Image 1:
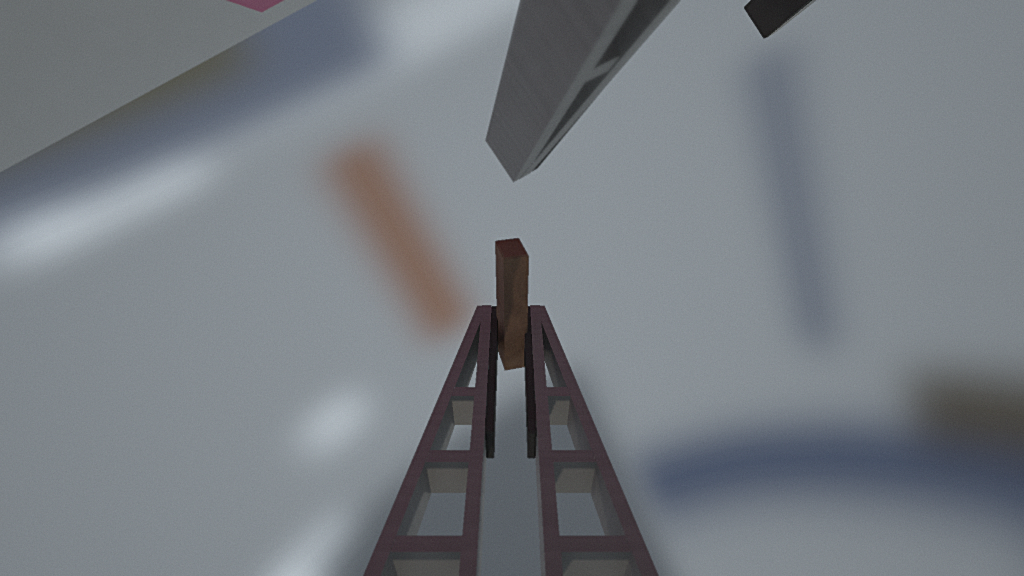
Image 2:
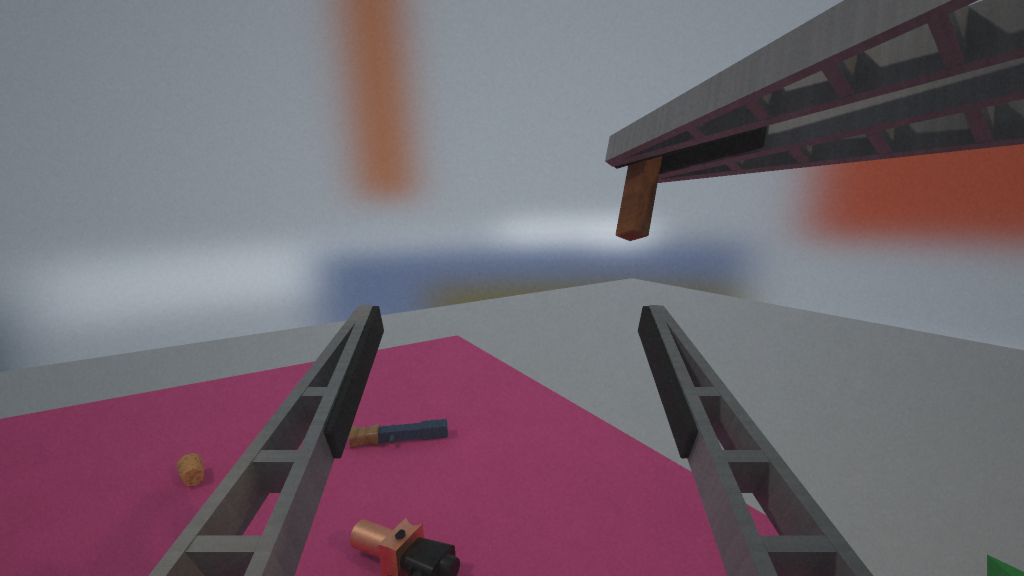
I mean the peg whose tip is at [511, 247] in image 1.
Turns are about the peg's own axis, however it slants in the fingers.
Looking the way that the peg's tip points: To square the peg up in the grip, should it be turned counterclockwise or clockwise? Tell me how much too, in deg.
14.3 degrees counterclockwise
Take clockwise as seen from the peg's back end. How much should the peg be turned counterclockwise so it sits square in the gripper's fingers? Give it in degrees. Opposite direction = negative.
14.3
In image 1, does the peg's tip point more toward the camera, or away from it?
toward
